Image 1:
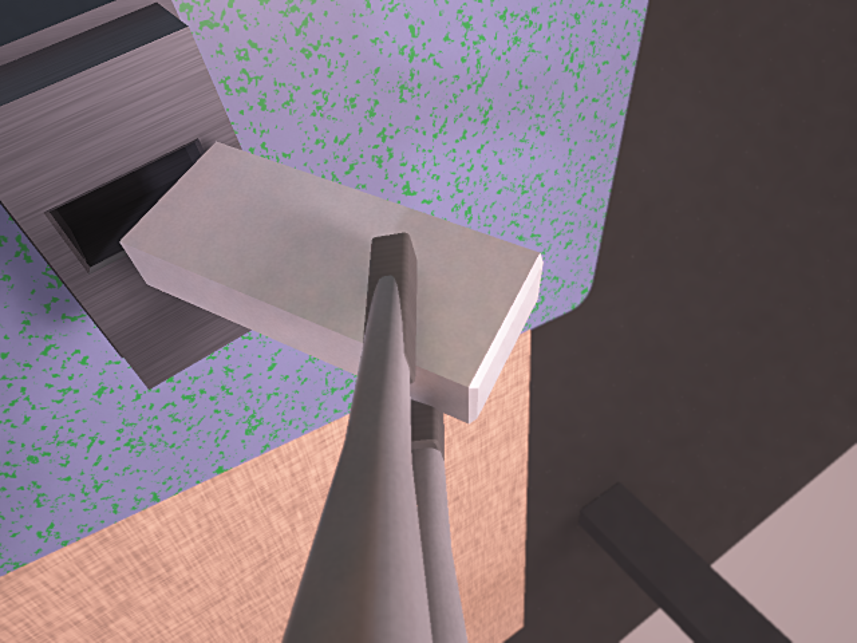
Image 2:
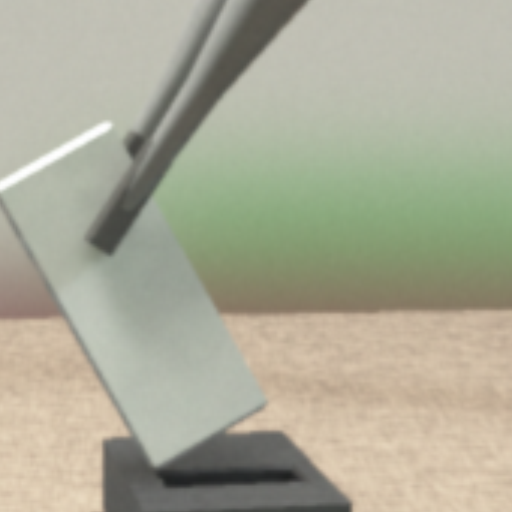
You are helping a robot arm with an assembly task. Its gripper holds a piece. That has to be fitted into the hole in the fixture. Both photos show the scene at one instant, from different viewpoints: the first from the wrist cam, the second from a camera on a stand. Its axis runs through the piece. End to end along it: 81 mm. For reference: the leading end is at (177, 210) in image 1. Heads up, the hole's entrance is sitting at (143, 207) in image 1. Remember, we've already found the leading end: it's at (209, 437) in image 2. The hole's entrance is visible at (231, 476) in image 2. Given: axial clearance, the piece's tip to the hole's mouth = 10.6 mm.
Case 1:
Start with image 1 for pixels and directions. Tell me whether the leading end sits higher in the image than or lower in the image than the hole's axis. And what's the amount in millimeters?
higher, 2.5 mm
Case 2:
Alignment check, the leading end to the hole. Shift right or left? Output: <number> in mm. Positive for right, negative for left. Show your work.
Leading end at (177, 210), hole at (143, 207)
Gap along the axis ≈ 10.6 mm
Pushed straight in, it lands at (163, 191)
Its miss has a component of 23.9 px right
Scale that way ≈ 4.43 px/mm
Offset = 23.9 / 4.43 = 5.4 mm
Answer: -5.4
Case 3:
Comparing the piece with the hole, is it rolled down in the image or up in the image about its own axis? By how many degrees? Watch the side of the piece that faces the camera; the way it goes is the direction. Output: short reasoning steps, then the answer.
Across its leading end, its midline runs from (133, 258) to (218, 167)
Matched to the hole, that would run from (132, 256) to (219, 168)
So it's rolled about 2° down in the image
Answer: down, 2°
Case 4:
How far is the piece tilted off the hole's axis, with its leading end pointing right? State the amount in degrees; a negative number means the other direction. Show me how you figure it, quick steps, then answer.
Leading end at (177, 210)
50 mm back along its center line: (369, 284)
If it were straight, that would be at (267, 329)
The difference has a component of 123.3 px right
At about 5.01 px/mm, that's 123.3 / 5.01 = 24.6 mm
Its tail end leans asin(24.6 / 50) = 29° that way, so its leading end points left
Answer: -29
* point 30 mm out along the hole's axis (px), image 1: (185, 268)
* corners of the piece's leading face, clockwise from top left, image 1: (210, 147), (225, 185), (144, 275), (121, 239)
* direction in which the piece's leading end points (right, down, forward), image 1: [-0.89, -0.35, 0.29]
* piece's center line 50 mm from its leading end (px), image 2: (111, 265)
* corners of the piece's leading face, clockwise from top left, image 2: (154, 467), (256, 407), (265, 407), (160, 468)
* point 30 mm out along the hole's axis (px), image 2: (231, 360)
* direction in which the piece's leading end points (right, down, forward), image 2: [0.50, 0.86, 0.08]
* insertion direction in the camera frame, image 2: [0.02, 0.97, 0.24]
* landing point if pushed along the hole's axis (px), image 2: (209, 478)
